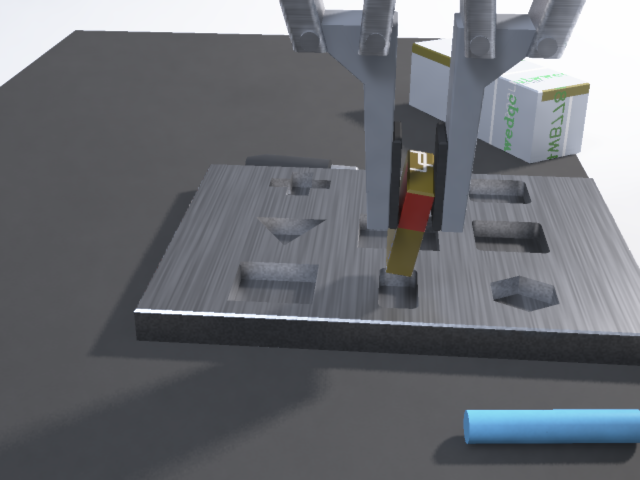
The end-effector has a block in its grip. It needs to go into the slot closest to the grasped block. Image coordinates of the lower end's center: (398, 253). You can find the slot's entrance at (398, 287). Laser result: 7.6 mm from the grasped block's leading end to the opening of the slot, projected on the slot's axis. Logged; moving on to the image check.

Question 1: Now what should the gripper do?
Tilt the block's top 9 deg left and 13 deg to the far side, pivoting on its lower end. Shift the block 0.0056 m to the near side. Then slide it straight in.
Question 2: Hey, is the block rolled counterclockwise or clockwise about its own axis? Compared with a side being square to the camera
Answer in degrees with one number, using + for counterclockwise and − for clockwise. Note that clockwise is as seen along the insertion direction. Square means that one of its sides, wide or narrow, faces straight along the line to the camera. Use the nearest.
9
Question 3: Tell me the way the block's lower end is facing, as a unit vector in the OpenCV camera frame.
[-0.15, 0.76, 0.63]
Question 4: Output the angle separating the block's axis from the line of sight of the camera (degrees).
51
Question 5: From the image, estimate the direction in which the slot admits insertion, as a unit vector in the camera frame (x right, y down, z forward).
[-0.01, 0.90, 0.44]
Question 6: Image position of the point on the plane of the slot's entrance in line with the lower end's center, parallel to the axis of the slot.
(397, 277)
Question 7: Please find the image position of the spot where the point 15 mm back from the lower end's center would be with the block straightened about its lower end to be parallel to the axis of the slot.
(401, 204)
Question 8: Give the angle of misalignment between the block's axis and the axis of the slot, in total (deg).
16
